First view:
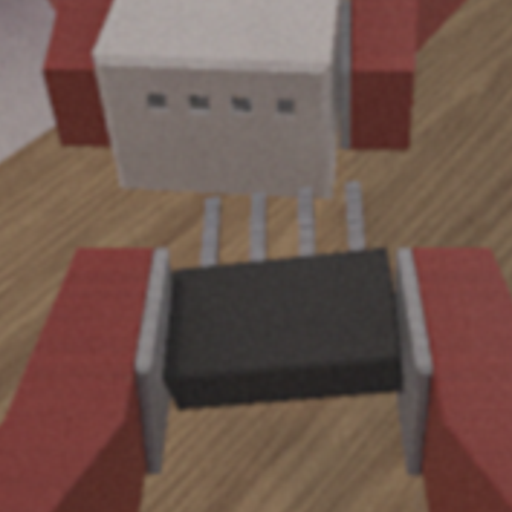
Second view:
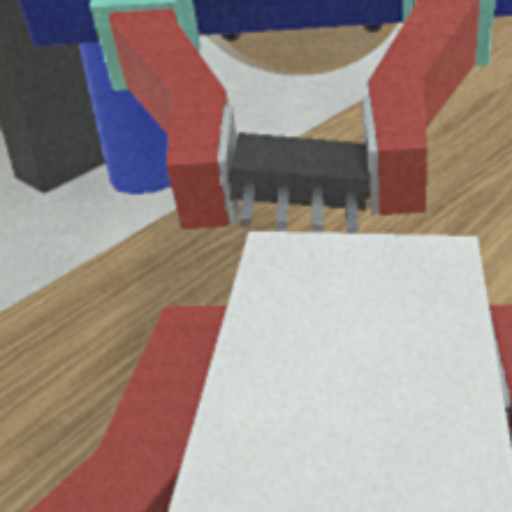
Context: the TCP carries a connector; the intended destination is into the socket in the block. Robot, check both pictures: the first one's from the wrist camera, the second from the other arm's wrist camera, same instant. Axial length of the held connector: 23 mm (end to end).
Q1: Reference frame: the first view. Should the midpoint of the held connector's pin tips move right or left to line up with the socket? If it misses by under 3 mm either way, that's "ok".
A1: left

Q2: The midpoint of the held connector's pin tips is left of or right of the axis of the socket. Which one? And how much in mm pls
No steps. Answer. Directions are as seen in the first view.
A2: 8.8 mm right

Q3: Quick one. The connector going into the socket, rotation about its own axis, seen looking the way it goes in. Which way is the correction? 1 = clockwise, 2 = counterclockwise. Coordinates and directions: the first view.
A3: 1

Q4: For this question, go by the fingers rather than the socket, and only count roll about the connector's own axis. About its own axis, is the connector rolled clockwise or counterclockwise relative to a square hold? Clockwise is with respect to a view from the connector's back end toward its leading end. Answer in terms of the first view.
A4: counterclockwise
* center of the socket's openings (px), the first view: (219, 105)
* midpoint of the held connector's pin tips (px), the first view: (282, 194)
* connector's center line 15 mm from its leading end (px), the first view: (283, 313)
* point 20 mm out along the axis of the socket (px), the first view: (189, 236)
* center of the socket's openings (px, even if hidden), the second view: (356, 271)
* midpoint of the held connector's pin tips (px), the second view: (299, 227)
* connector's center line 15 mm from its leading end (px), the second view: (300, 175)
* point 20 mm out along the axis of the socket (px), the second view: (362, 185)
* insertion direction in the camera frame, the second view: [-0.05, 0.46, -0.88]
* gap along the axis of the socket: 11.8 mm
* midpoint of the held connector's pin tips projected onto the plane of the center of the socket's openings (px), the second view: (289, 281)
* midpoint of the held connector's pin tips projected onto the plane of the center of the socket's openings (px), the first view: (293, 120)
